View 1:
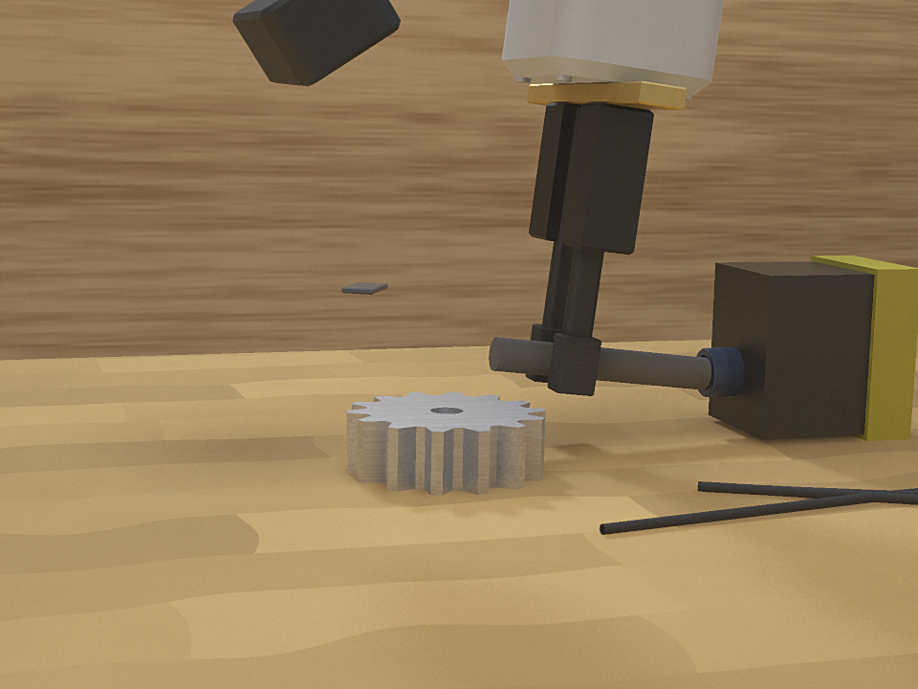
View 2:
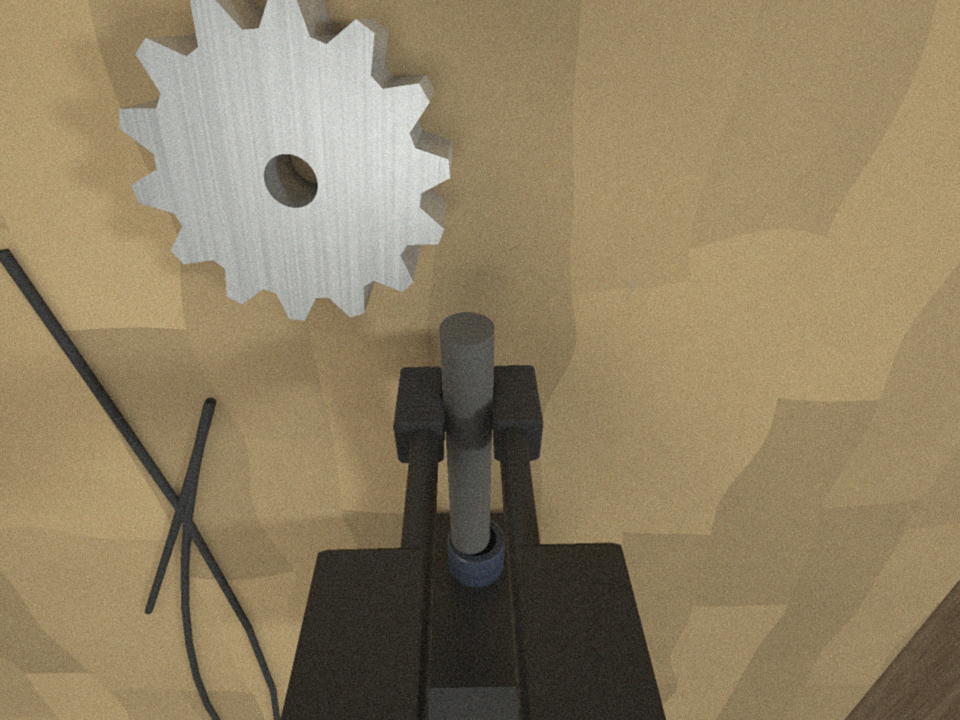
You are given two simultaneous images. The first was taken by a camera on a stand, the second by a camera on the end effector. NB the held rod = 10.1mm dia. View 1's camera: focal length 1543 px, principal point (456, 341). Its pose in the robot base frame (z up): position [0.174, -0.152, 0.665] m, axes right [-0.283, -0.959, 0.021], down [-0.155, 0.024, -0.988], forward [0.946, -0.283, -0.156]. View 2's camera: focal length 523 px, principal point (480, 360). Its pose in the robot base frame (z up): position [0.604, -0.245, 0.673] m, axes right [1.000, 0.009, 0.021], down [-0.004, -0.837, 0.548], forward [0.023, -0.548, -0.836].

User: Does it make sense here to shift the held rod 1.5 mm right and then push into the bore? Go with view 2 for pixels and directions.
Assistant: No. Tilt the held rod's rear end 7° to the far side, pivoting on its tip. Then make that move, and push it straight in.
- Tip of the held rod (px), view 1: (703, 373)
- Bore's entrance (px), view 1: (703, 372)
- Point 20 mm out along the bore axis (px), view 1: (644, 374)
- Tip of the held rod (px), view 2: (470, 536)
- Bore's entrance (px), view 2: (476, 538)
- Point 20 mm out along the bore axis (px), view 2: (476, 485)
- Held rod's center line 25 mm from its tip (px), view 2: (469, 478)
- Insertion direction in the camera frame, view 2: [-0.01, 0.84, 0.55]
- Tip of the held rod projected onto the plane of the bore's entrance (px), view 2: (470, 538)
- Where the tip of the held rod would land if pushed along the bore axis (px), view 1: (706, 373)

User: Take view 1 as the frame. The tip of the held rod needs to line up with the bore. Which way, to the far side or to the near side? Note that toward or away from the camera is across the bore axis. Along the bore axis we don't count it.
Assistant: Far side

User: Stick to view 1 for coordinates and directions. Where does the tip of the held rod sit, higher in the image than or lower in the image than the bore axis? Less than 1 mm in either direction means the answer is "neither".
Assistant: neither
